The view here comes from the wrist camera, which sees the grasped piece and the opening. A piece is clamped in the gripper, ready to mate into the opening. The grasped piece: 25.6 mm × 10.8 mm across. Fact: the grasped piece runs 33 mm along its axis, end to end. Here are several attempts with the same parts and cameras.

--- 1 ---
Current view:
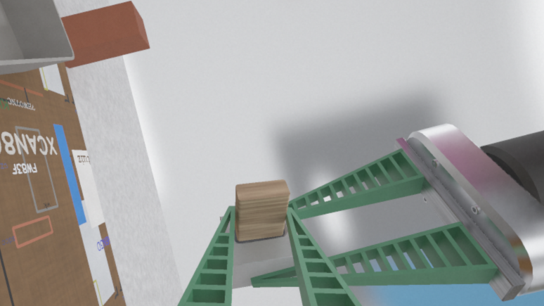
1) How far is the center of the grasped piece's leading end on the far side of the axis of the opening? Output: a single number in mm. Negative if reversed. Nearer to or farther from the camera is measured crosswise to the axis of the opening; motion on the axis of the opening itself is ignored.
-2.3

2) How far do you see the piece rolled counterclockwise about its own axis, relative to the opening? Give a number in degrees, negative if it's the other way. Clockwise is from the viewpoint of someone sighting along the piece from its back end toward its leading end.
2

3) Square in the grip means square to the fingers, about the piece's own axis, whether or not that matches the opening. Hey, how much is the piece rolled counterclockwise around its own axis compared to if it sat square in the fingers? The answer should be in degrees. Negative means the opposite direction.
11

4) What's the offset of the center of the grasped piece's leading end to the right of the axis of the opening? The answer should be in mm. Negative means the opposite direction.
0.1

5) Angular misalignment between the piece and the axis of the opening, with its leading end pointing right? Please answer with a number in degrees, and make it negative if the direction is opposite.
-5

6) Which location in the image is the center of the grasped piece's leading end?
(258, 230)

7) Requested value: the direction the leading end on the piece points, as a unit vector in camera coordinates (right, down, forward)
[-0.01, 0.76, 0.65]

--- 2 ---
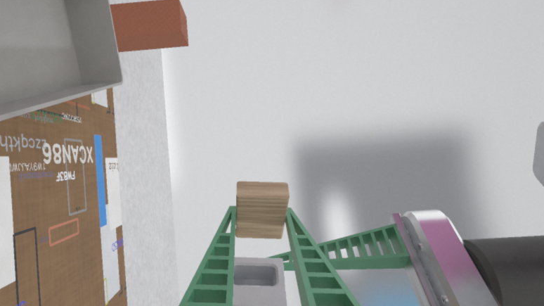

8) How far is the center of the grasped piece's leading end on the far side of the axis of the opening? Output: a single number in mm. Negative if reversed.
0.0

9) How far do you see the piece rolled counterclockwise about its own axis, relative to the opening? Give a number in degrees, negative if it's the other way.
0

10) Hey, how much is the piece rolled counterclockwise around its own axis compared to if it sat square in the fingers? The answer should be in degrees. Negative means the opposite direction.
0

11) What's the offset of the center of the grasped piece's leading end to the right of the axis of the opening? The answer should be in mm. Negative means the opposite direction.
0.0

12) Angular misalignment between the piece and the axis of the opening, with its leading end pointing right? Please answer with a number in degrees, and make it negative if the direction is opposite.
0

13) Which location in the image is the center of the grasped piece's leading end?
(258, 230)

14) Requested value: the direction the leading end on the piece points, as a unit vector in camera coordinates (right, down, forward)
[-0.01, 0.76, 0.65]

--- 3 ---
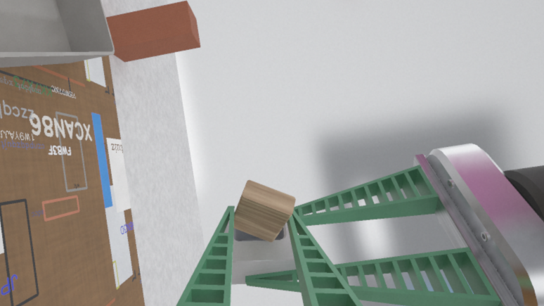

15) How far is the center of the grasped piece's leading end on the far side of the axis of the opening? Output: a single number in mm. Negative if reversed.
-1.7

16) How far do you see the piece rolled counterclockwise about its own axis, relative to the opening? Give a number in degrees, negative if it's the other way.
-16

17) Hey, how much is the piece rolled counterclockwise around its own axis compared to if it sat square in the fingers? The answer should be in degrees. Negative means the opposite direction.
-16

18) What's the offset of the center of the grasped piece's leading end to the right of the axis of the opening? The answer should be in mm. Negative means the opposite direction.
-2.6

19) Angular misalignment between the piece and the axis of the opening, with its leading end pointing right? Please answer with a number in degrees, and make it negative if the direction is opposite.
-16

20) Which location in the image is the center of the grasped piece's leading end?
(253, 226)

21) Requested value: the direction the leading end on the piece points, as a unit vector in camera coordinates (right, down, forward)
[-0.19, 0.61, 0.77]

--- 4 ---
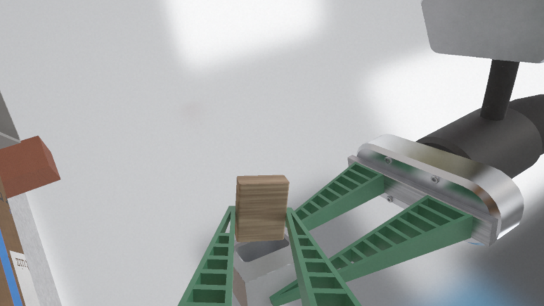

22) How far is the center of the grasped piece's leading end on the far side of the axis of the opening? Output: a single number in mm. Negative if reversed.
-1.4

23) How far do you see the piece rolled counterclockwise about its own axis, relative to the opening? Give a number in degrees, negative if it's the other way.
-16

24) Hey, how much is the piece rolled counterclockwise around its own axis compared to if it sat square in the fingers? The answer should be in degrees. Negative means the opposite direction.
10

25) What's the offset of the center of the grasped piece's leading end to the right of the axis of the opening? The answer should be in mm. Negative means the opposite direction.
-1.6

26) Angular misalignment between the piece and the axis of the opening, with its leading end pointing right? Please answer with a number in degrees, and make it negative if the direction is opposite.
-8

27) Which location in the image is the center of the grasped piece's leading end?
(258, 235)

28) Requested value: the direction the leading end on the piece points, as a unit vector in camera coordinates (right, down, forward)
[-0.04, 0.94, 0.33]

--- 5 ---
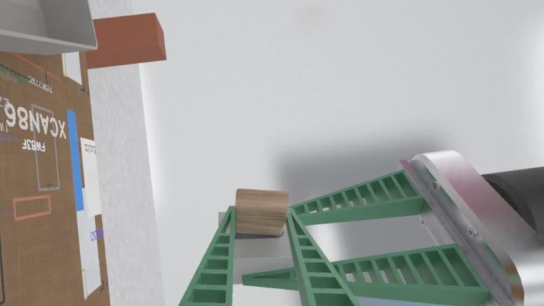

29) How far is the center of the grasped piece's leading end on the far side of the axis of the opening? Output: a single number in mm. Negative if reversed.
0.3

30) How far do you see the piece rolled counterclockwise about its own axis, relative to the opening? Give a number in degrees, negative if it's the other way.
-7

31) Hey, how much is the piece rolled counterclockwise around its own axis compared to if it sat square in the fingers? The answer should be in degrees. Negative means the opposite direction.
-3

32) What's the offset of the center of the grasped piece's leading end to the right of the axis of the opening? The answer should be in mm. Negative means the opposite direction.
2.0

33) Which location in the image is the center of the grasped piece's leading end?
(259, 224)

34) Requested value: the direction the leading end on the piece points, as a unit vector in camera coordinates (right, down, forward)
[0.02, 0.55, 0.84]

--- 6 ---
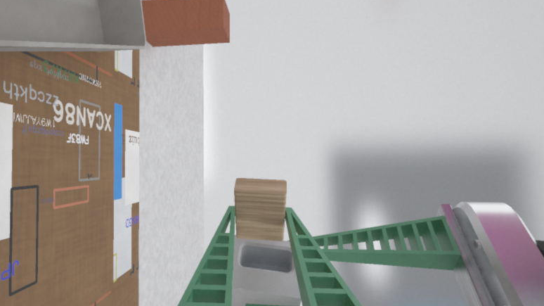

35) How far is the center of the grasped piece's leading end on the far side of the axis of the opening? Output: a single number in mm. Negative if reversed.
7.2

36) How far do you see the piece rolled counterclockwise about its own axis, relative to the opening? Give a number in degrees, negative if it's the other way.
2

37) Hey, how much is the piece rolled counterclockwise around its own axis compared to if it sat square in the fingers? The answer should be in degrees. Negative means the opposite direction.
-6

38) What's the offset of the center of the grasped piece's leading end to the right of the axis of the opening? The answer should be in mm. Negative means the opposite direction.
-4.5

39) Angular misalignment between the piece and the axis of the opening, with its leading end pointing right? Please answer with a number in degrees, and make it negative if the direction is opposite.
3

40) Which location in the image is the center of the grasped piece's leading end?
(260, 232)

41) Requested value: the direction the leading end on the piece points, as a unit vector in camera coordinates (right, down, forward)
[0.04, 0.84, 0.54]

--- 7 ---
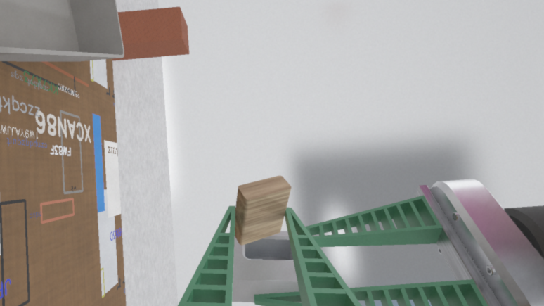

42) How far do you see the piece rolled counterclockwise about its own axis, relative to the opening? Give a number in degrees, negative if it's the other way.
26

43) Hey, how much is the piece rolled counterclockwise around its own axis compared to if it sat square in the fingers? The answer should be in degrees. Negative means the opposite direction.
26

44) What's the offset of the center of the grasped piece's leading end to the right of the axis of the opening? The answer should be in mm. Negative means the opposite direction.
-8.1

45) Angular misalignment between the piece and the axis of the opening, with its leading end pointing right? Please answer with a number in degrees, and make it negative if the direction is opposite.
-4

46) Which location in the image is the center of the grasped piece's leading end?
(256, 231)

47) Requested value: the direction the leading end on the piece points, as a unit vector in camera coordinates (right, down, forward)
[-0.09, 0.81, 0.58]

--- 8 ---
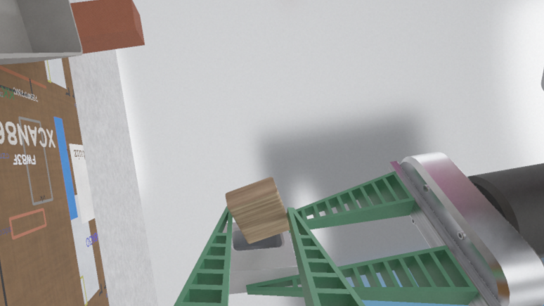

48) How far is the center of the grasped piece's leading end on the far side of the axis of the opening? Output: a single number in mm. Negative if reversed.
-1.7

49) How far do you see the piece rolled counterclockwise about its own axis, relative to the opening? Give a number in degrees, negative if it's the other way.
3

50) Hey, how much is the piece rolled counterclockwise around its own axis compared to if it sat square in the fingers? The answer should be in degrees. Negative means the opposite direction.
12

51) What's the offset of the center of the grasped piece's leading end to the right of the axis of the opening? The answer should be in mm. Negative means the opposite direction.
5.5

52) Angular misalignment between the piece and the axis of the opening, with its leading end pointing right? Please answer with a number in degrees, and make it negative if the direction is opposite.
19

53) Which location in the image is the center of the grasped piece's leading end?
(267, 228)

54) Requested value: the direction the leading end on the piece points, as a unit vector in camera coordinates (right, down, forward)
[0.32, 0.69, 0.65]
